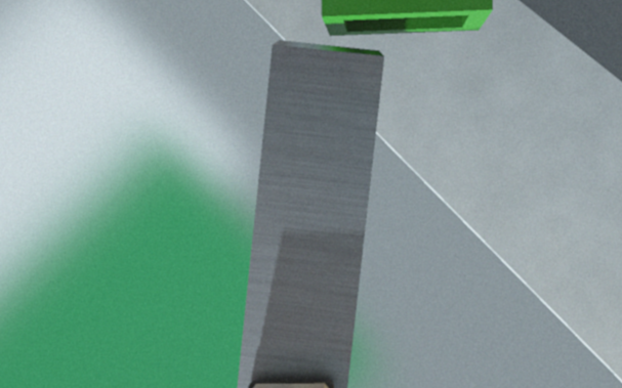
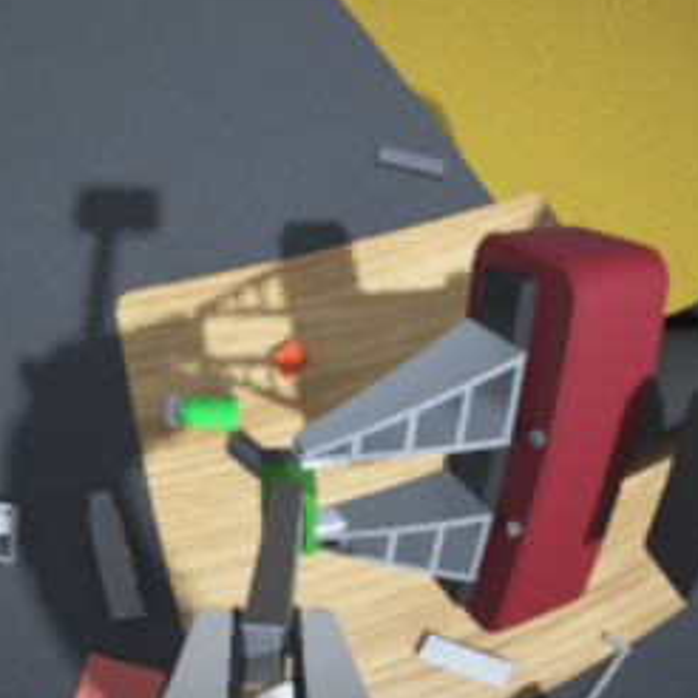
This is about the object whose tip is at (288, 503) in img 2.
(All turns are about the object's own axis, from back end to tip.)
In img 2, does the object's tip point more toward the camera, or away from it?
Away

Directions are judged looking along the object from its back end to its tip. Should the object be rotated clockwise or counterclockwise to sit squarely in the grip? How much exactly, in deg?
0°
